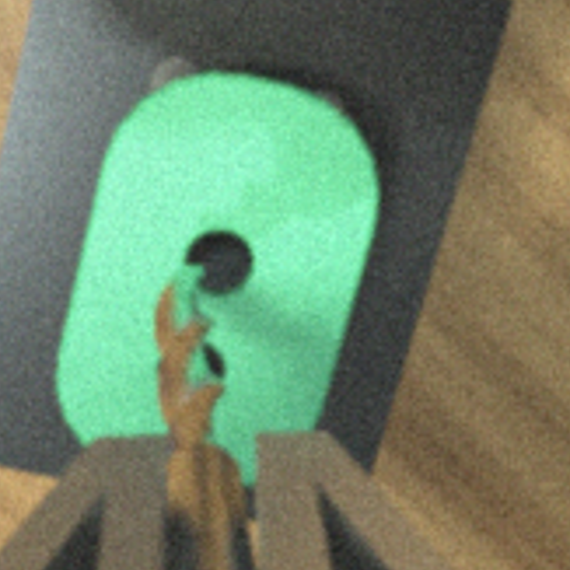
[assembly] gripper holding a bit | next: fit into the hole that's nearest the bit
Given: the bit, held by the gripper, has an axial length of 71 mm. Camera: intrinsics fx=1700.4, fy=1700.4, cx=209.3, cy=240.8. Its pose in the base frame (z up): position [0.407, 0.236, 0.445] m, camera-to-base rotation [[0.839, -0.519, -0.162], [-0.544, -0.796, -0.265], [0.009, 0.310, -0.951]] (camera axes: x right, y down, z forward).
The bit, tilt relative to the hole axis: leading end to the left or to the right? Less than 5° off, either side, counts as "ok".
ok
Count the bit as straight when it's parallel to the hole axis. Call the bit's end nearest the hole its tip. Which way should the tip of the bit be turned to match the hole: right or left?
Right
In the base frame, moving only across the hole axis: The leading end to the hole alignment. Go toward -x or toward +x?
+x
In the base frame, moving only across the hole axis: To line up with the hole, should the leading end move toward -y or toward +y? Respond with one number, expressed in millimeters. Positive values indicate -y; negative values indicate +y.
2.0
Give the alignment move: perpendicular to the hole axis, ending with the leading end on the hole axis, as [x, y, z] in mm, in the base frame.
[3.0, -2.0, 0.0]
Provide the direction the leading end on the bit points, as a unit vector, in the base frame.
[-0.04, 0.03, -1.00]
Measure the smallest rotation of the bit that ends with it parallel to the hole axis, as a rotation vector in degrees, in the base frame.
[-1, -2, 0]
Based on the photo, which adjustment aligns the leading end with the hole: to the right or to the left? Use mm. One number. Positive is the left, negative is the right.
-3.6
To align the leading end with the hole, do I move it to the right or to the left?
Right
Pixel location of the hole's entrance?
(219, 263)
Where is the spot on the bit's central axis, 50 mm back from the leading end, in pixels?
(210, 552)
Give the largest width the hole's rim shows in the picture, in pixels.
72 px
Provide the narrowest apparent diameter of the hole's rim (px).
68 px
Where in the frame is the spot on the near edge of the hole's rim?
(219, 228)
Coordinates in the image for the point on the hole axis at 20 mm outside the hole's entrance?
(222, 339)
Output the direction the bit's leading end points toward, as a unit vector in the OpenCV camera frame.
[-0.05, -0.31, 0.95]
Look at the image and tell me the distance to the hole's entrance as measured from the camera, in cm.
16.2 cm
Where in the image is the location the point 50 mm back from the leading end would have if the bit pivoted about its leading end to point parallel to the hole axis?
(174, 552)
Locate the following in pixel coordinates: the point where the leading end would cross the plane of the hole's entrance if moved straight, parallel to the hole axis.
(181, 262)
